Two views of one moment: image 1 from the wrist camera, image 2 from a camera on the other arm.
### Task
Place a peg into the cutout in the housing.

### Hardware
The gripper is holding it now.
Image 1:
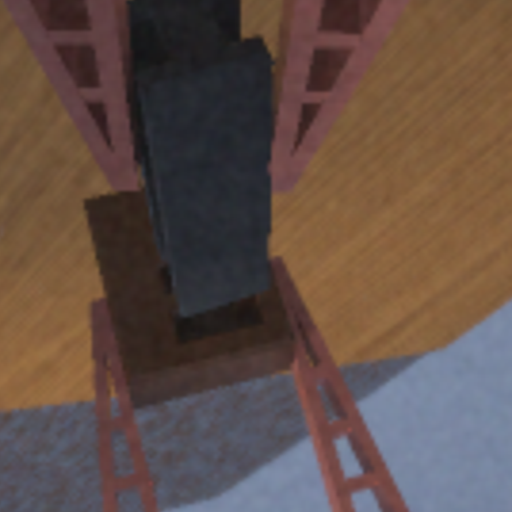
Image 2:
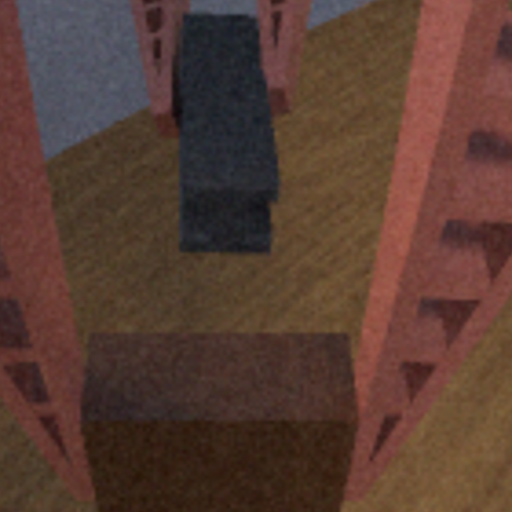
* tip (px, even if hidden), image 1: x=211, y=268
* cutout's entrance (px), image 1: x=211, y=293
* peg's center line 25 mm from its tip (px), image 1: x=204, y=191
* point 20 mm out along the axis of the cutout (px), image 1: x=210, y=247
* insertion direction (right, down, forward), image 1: [0.02, 0.47, 0.88]
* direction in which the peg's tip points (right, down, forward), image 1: [0.05, 0.48, 0.87]
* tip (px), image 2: x=228, y=221
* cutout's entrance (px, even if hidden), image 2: x=243, y=395
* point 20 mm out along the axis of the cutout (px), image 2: x=241, y=297
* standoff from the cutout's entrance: 28.9 mm
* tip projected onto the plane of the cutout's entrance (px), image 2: x=230, y=356
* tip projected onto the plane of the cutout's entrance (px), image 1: x=212, y=332
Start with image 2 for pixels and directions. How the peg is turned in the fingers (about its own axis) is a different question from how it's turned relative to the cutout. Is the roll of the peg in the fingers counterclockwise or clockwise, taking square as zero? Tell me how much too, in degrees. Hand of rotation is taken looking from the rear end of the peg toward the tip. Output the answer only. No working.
counterclockwise, 19.4°
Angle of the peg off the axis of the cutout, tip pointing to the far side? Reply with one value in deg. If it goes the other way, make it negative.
-1.0
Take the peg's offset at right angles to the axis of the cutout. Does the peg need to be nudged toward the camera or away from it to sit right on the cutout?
Away from it
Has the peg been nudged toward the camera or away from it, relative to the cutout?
Toward it
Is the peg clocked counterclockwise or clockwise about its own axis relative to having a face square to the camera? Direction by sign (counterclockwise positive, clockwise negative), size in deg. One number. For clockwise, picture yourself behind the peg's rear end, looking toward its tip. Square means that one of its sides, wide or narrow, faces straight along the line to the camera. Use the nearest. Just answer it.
+7.3
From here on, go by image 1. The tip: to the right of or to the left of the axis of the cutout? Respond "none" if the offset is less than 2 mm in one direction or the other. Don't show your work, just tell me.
none
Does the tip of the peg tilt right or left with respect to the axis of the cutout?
right
